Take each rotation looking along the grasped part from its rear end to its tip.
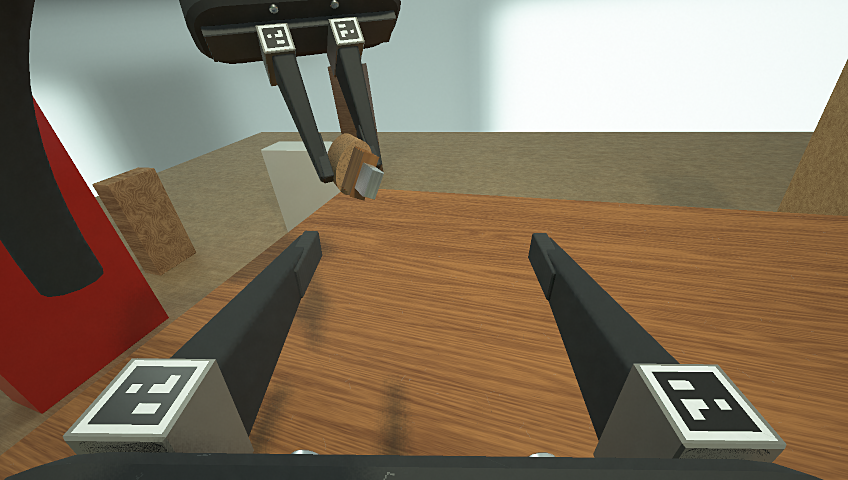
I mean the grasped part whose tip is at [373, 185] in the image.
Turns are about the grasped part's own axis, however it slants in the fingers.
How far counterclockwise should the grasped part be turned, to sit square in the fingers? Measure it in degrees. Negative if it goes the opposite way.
-31
